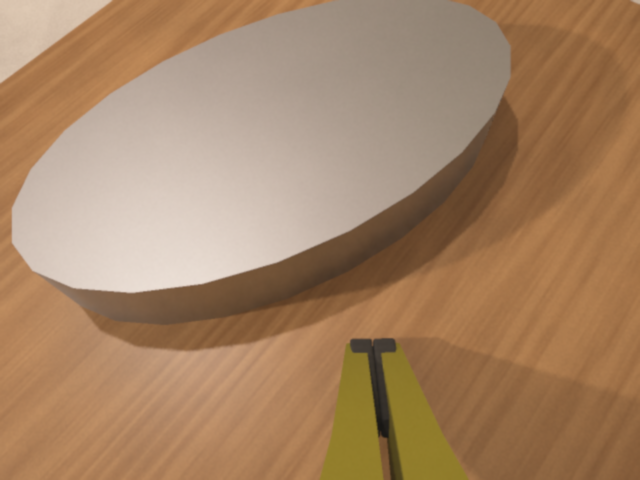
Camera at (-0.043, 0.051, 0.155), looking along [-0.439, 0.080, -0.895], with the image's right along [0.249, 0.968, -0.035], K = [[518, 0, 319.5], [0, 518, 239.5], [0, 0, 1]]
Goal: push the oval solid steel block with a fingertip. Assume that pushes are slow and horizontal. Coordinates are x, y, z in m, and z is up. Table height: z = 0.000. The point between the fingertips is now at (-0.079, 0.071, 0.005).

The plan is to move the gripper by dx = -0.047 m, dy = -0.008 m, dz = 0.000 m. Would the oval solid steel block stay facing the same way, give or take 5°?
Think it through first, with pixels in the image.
The push goes from (372, 347) to (307, 217).
In the image, it goes mostly up.
The center of mass is at (282, 149). Projected to the push's height, it's at (285, 165).
The push's line passes through the center of mass.
Pushing up, through the center of mass, slides it with almost no turn.
Answer: Yes.
